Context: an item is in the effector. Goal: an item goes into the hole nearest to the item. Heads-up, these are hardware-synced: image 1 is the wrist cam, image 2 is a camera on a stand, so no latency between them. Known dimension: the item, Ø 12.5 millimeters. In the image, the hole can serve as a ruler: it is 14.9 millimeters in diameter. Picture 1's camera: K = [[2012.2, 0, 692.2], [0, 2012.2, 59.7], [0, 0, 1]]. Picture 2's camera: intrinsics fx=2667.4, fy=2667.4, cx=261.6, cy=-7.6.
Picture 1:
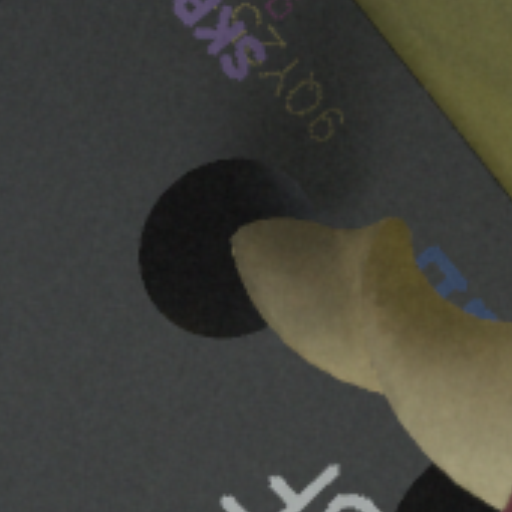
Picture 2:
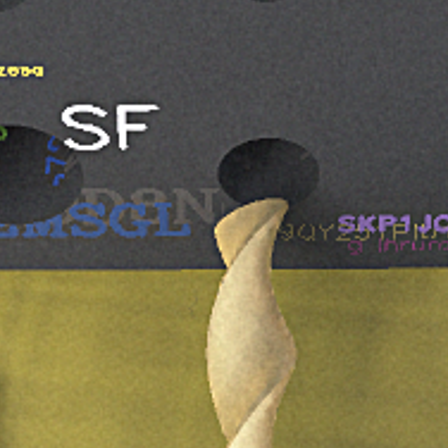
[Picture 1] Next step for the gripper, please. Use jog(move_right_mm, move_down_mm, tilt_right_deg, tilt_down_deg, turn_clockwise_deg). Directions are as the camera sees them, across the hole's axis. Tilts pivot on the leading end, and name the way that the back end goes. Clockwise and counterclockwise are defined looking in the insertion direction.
jog(-4.4, 0.1, 0, 0, 0)
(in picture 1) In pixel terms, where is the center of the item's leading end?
(304, 255)
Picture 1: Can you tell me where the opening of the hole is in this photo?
(231, 248)
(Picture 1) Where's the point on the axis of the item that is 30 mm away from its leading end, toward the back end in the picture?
(443, 347)
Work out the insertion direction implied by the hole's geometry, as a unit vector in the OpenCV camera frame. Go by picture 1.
[-0.48, -0.13, 0.87]
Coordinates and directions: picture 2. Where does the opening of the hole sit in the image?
(268, 174)
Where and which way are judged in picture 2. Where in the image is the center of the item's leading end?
(251, 218)
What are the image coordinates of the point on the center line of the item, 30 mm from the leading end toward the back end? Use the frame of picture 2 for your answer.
(251, 379)
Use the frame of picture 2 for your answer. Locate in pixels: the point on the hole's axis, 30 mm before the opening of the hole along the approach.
(269, 331)
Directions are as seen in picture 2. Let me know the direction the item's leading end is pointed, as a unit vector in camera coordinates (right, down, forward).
[-0.01, -0.67, 0.74]
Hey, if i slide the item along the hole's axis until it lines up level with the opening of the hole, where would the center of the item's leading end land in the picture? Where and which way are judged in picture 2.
(251, 191)
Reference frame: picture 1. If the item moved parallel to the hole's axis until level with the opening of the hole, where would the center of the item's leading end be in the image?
(283, 241)
